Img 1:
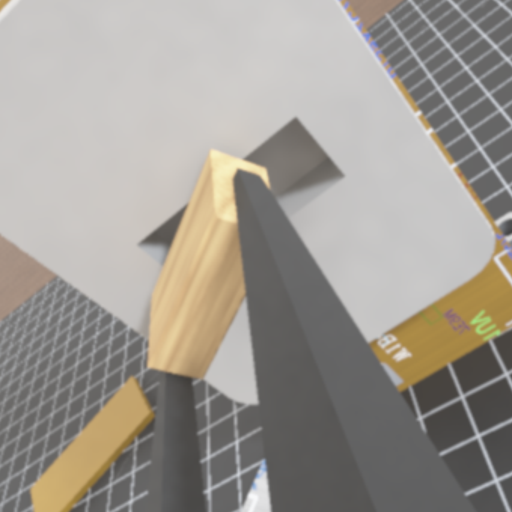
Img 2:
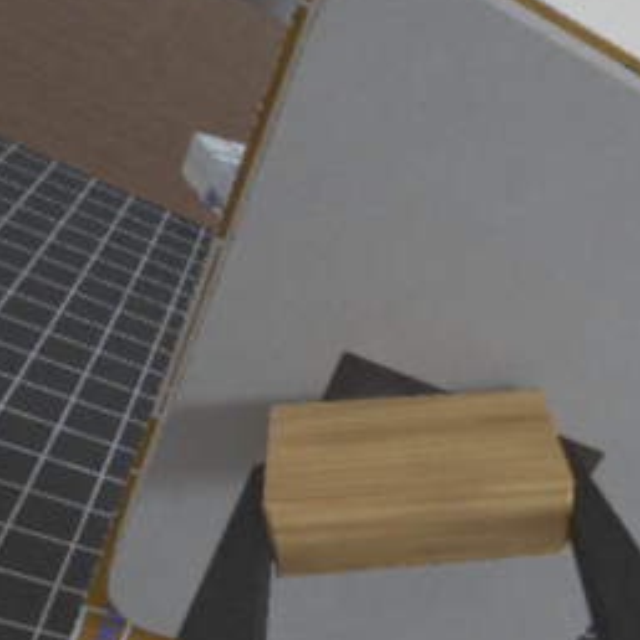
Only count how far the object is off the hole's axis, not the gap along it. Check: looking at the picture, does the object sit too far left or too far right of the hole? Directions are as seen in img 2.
Too far left
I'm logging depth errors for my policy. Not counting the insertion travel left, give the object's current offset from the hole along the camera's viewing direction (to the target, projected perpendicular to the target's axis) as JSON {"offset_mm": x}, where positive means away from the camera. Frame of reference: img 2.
{"offset_mm": -7}
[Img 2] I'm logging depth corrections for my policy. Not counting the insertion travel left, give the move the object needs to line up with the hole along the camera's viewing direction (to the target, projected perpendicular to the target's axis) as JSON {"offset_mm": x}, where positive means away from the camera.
{"offset_mm": 7}
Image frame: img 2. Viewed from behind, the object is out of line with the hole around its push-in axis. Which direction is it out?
Counterclockwise
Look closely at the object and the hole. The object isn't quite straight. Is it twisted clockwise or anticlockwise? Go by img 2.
anticlockwise
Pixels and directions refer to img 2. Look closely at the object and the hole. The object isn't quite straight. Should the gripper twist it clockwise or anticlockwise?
clockwise
